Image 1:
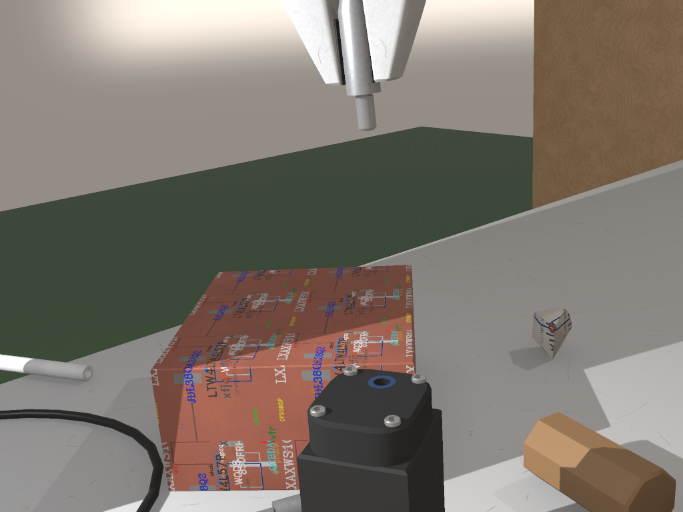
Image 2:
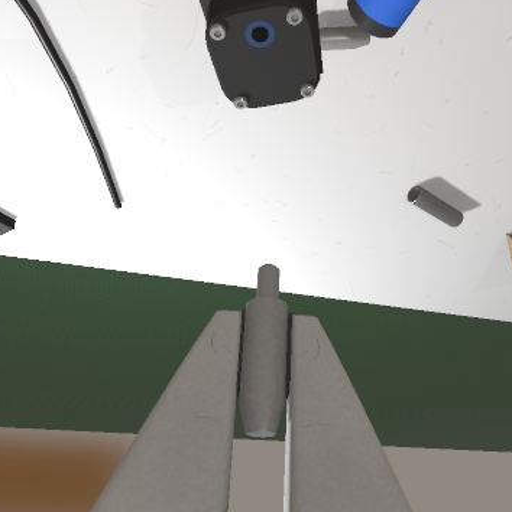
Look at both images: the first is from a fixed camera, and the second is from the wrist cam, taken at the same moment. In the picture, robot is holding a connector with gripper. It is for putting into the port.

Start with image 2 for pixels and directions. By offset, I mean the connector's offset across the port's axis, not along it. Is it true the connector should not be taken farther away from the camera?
Yes
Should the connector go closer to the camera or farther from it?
Closer
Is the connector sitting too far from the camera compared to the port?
Yes
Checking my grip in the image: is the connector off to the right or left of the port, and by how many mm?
Right, 1 mm
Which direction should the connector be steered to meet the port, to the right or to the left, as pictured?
It should be steered to the left.
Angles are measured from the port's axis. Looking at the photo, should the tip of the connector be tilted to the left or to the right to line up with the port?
To the left.
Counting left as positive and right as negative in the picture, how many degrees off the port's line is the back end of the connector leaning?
3.7°
